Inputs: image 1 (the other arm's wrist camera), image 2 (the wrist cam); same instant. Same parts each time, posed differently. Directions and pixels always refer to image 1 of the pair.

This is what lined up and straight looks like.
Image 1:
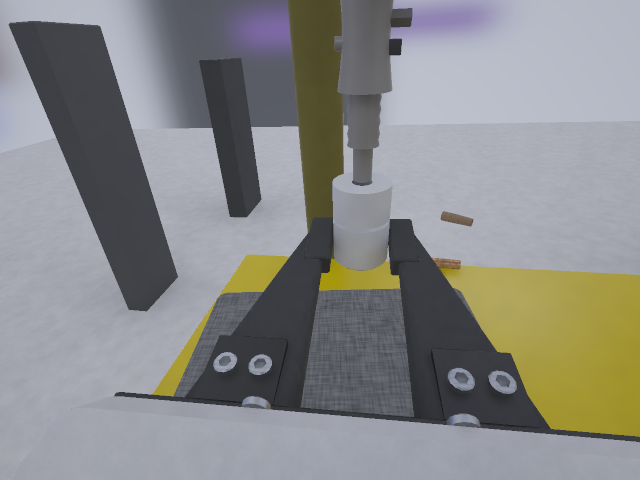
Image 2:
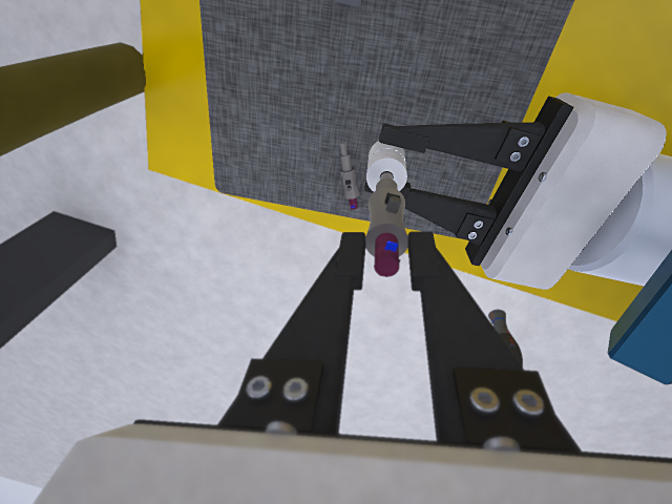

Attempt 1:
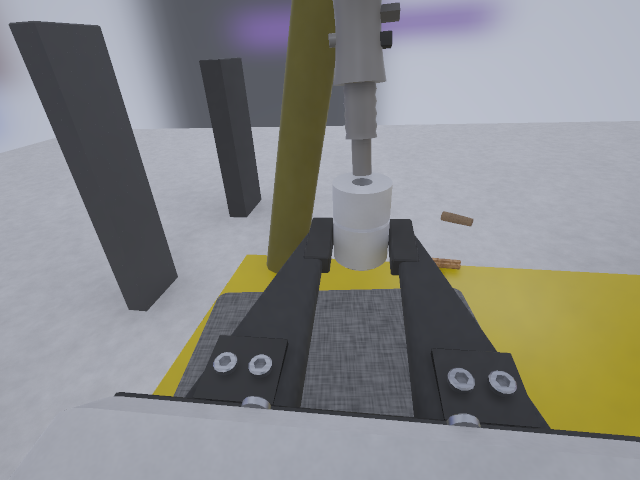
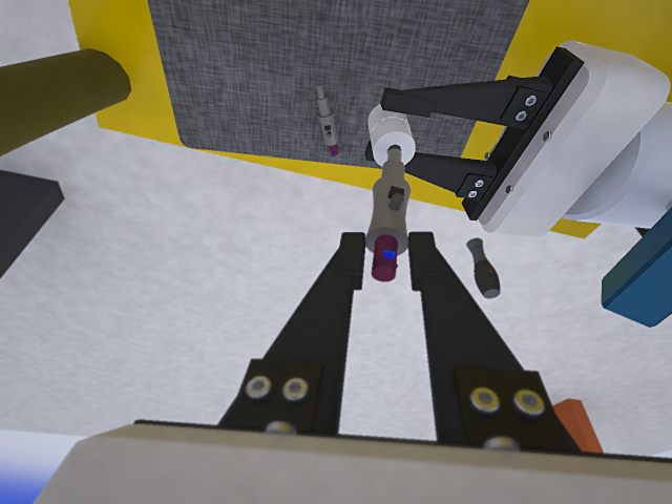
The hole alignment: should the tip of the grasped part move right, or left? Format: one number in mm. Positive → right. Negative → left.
0
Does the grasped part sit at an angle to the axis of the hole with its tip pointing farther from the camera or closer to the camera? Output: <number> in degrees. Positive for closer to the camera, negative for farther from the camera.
10.2
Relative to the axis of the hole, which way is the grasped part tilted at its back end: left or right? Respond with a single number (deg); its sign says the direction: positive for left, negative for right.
3.1
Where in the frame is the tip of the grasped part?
(362, 174)

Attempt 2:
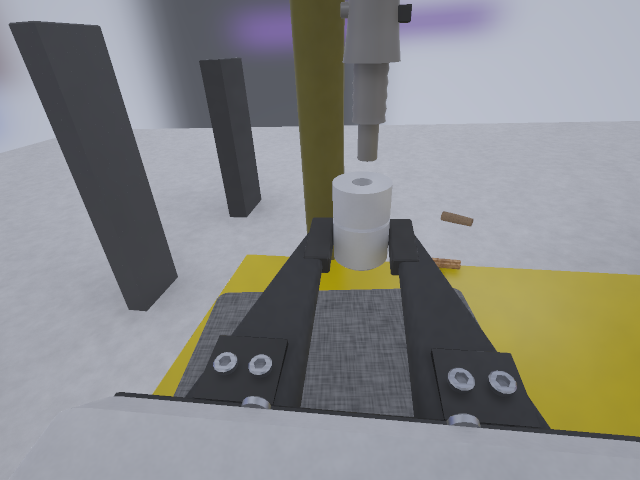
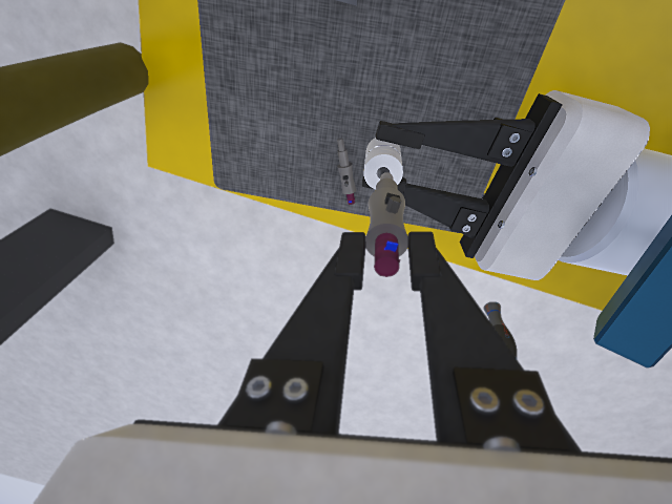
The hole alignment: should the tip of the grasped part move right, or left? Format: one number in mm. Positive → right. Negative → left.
-1
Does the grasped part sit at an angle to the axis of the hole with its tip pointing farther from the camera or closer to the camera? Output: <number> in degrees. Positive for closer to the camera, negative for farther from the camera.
0.8
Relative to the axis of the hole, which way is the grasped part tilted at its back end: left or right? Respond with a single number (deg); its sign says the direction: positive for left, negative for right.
-0.6
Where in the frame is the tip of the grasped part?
(367, 158)

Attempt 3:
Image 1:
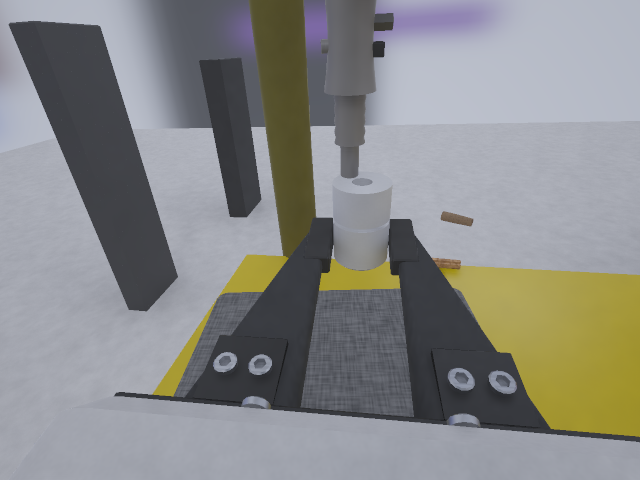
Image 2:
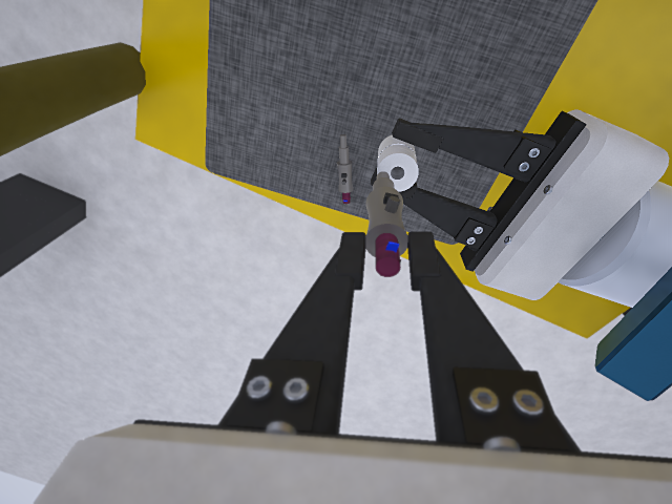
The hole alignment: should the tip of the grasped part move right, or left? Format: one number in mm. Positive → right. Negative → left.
4
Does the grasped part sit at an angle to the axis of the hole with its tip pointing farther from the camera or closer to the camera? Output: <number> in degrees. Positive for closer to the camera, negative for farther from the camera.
-1.9
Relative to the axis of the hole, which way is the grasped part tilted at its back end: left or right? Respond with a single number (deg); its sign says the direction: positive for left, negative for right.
-0.1
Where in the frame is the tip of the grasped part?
(349, 174)

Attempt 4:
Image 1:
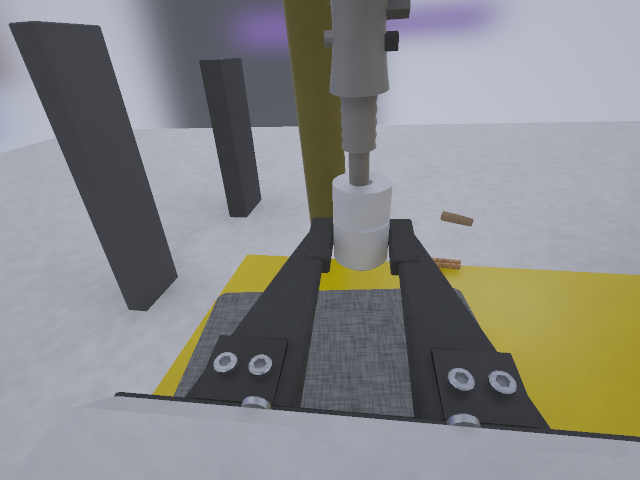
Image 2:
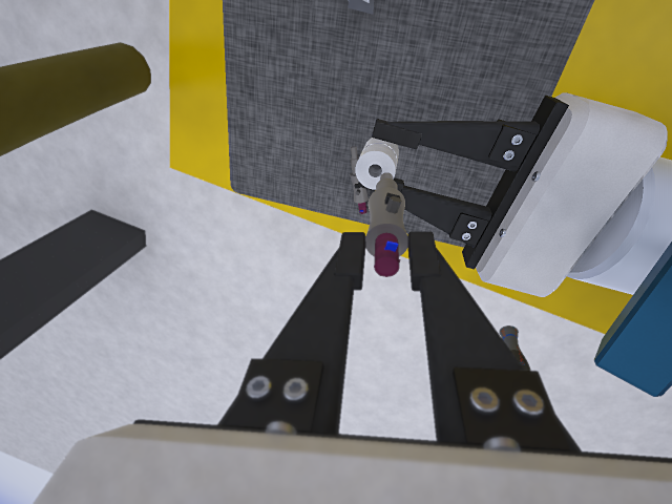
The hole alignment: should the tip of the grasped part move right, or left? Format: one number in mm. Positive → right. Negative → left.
1
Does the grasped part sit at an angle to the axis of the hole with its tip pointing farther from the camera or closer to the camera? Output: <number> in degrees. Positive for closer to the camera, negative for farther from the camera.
-5.6
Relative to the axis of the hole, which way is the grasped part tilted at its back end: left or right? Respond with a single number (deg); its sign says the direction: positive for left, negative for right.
1.1
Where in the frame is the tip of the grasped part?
(359, 181)

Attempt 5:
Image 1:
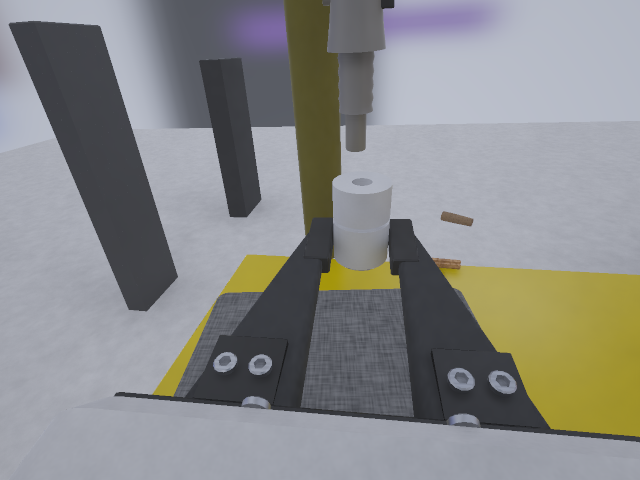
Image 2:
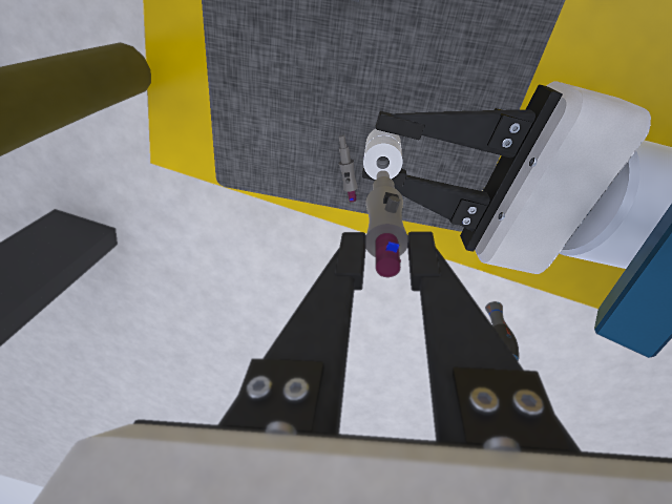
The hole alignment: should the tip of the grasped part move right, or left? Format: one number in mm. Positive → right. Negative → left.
2
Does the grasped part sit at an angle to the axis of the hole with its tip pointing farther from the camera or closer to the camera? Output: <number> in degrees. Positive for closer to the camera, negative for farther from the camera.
-2.1
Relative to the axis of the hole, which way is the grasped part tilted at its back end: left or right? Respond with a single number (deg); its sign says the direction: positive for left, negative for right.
0.6
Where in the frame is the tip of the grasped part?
(355, 148)
